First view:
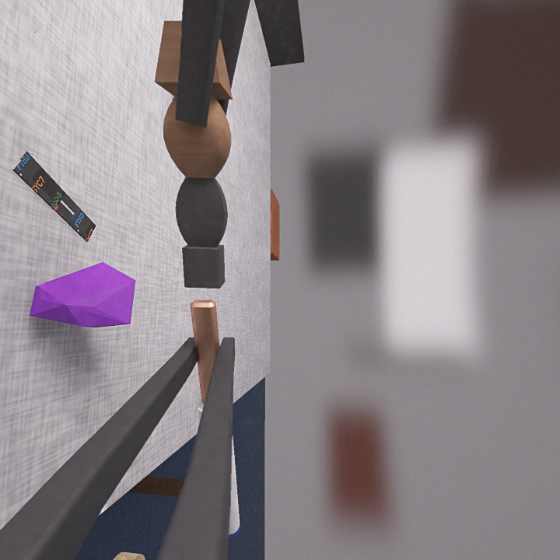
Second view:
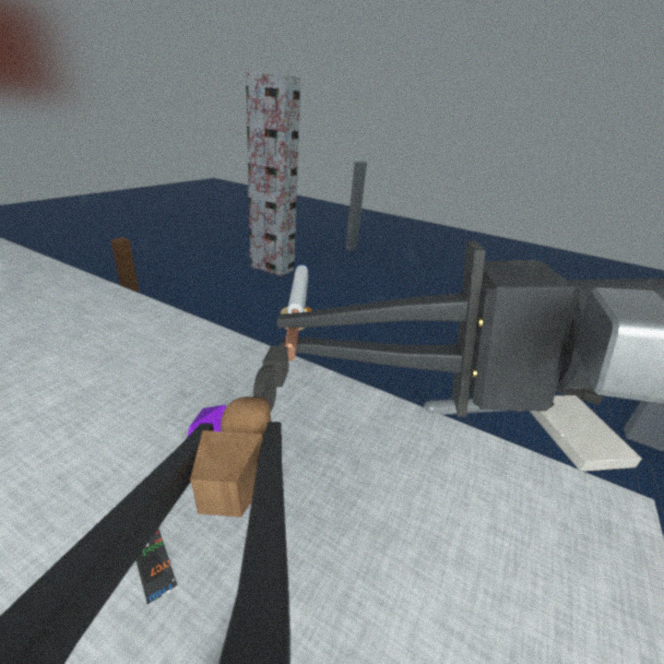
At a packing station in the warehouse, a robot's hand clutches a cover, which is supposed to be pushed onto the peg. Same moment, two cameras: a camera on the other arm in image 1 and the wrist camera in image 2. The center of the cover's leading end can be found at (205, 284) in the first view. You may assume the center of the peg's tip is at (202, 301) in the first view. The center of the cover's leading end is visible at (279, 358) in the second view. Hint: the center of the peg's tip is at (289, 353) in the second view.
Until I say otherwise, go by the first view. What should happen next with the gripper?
Swing the cover's rear end 3.0 deg to the left and 6.2 deg nearer to the camera, pivoting on its leading end. Twist it 3.1 deg anticlockwise, as seen from its rear end. Shift the cover 1.9 mm to the left and 4.9 mm nearer to the camera. Then slide it straight on.
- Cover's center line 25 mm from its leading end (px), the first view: (202, 231)
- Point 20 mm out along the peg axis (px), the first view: (198, 260)
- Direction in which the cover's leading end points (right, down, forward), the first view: [-0.02, 0.96, 0.27]
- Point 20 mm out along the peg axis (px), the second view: (286, 371)
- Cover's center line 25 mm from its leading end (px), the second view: (269, 381)
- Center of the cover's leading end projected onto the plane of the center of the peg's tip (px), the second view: (280, 353)
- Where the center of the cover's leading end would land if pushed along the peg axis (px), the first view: (206, 296)
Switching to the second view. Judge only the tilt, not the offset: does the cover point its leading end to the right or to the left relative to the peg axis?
Right
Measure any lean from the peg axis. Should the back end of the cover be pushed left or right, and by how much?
Right, 6.9°
